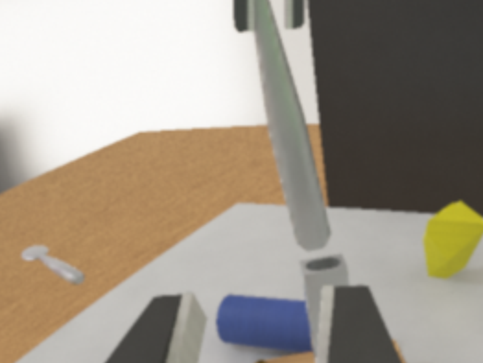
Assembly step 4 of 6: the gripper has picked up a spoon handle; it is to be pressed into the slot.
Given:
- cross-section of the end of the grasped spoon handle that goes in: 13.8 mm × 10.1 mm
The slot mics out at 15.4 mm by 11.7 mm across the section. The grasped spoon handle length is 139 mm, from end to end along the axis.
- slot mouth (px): (323, 263)
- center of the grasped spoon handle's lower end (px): (315, 247)
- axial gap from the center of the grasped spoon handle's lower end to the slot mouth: 17 mm
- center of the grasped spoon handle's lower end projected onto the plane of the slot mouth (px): (321, 287)
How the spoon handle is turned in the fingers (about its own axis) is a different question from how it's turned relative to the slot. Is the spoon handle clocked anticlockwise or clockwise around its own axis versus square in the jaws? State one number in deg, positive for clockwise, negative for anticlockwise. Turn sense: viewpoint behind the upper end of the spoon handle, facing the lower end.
20
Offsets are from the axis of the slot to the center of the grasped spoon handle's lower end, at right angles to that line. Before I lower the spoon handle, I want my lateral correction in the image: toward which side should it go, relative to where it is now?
The right.
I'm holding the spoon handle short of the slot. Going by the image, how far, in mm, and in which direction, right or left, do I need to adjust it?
2 mm, right
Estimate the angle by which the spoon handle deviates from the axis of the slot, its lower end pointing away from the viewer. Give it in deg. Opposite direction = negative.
-4
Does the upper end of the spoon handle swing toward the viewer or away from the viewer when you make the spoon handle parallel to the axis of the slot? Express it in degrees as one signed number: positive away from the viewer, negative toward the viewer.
-4
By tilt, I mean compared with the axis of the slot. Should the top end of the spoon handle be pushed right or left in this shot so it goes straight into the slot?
Right.
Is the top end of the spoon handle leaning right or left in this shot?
Left.
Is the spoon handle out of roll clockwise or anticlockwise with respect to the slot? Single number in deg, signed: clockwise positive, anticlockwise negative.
8
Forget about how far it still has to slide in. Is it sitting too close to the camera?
Yes
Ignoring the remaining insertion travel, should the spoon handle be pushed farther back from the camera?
Yes.
